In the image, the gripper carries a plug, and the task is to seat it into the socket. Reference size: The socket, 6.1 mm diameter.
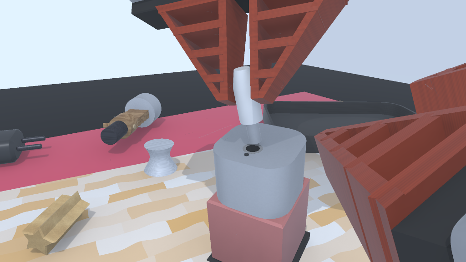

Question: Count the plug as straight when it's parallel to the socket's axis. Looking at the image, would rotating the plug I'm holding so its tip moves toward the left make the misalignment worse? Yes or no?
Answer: No
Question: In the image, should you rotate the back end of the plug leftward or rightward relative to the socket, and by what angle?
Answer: Rightward, 9°
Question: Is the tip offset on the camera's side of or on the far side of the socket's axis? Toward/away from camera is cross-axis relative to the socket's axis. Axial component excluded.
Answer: Far side
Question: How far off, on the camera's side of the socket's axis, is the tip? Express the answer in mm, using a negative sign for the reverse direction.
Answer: -3.5
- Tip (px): (255, 142)
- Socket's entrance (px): (252, 148)
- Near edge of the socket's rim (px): (252, 152)
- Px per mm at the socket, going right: 2.3
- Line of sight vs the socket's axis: 60°
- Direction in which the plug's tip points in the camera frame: [0.20, 0.90, 0.39]
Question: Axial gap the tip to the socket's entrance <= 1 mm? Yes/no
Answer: Yes
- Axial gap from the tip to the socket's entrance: 0.8 mm
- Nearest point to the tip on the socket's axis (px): (252, 146)
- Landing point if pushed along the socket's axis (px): (255, 144)
